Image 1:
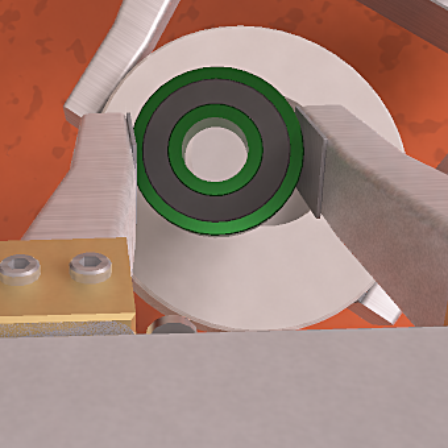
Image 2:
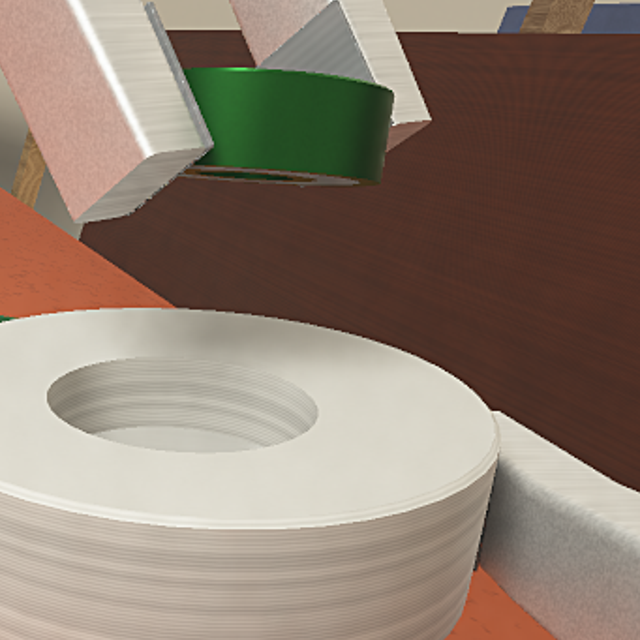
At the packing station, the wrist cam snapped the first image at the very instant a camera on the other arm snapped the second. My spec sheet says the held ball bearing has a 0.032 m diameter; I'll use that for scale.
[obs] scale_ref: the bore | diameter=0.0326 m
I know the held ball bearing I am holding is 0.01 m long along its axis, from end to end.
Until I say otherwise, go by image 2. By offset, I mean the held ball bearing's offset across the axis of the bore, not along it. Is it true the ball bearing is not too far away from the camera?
No

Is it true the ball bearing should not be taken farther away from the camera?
Yes

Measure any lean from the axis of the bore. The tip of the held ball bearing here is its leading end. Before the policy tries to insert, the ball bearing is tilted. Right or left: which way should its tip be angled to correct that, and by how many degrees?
Right, 2 degrees

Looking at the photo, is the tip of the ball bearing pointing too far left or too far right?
It's pointing too far left.

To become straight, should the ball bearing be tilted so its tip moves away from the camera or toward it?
It should be tilted so its tip moves away from the camera.

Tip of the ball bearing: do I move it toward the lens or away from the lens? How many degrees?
Away from the lens, 12°
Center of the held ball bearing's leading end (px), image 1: (215, 157)
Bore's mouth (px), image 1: (261, 157)
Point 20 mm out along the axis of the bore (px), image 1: (282, 132)
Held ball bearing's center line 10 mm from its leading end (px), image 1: (214, 149)
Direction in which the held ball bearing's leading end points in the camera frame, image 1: [0.22, 0.16, 0.96]
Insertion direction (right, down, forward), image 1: [0.04, 0.27, 0.96]
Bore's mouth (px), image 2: (179, 399)
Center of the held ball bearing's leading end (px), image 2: (244, 175)
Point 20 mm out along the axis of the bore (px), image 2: (193, 235)
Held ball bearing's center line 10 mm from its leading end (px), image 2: (255, 90)
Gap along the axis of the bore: 24 mm
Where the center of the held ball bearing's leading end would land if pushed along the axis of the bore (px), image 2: (225, 363)
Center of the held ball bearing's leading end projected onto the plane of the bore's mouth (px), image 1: (199, 184)

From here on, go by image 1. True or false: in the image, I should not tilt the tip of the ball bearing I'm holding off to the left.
False
